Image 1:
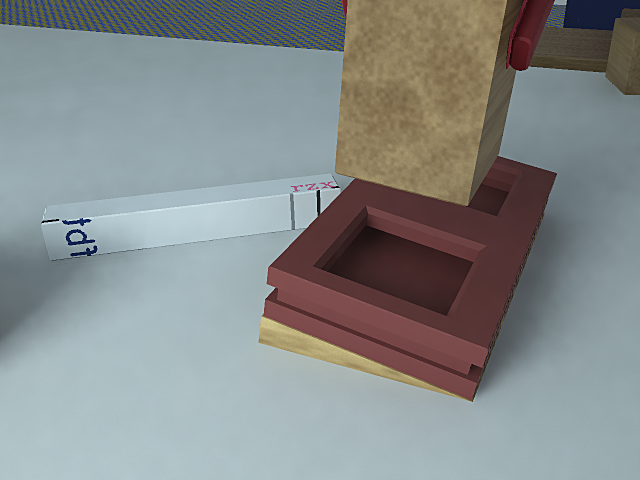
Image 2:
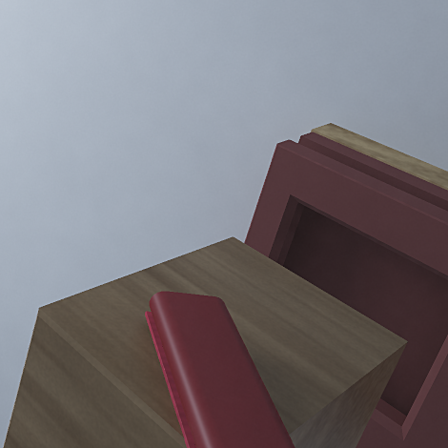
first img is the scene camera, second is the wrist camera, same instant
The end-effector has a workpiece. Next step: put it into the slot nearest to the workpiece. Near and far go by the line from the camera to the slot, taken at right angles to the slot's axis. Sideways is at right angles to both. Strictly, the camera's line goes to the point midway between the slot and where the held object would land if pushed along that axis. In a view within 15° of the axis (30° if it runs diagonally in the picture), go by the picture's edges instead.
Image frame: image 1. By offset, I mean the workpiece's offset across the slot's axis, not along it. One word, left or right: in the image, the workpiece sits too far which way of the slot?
left
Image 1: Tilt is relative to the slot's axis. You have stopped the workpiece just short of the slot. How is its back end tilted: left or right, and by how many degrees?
Left, 4°
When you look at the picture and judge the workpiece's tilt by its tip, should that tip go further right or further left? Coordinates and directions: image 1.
The tip should go further left.
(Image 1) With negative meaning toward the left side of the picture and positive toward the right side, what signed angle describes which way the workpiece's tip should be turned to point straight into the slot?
-4°
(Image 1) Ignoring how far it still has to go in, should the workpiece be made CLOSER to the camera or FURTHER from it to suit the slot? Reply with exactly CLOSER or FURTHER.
CLOSER
